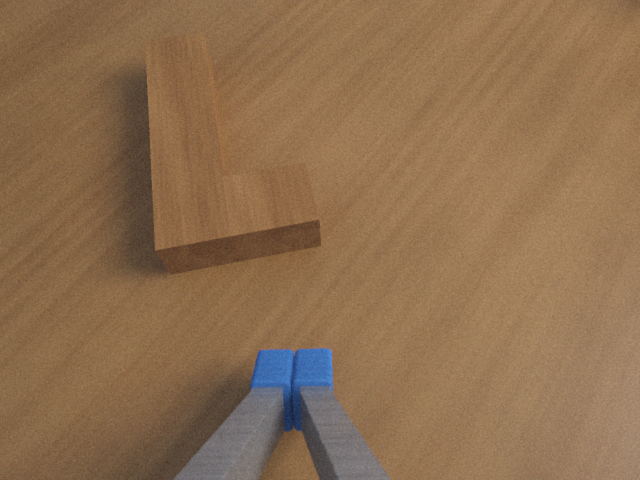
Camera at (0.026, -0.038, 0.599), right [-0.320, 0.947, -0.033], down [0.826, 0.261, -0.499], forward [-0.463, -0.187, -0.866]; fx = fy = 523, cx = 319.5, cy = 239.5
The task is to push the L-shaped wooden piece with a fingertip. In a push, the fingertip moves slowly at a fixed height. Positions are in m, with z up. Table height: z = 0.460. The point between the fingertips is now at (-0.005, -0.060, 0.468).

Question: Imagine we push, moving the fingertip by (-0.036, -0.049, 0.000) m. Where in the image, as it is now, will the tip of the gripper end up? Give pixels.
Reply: (183, 208)

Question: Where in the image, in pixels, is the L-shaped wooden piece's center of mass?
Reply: (206, 156)

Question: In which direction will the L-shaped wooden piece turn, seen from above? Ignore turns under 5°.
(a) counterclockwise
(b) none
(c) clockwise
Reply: c
